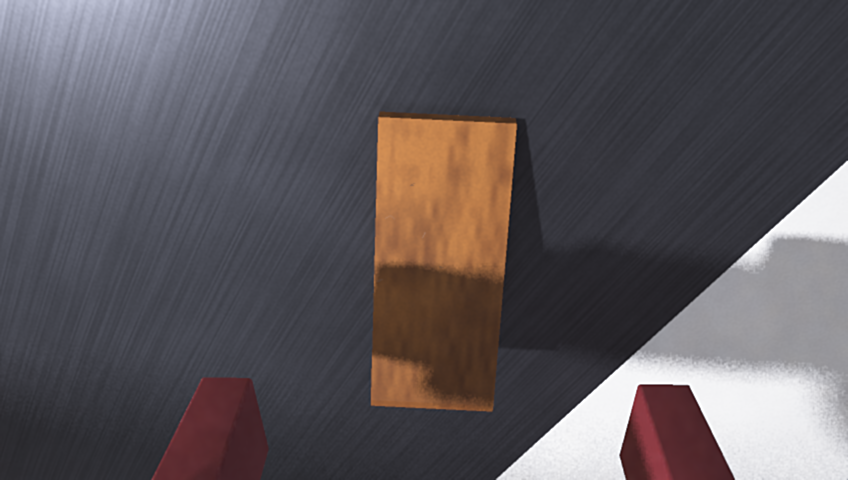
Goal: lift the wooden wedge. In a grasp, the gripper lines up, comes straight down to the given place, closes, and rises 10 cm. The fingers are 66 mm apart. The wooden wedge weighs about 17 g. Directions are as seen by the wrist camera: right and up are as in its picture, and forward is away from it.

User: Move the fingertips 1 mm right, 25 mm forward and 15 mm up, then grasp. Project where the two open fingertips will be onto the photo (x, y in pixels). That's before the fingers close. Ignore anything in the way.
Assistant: [295, 317] and [596, 321]

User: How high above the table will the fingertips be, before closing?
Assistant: 24 mm

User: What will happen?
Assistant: The fingers miss it, and close on air.
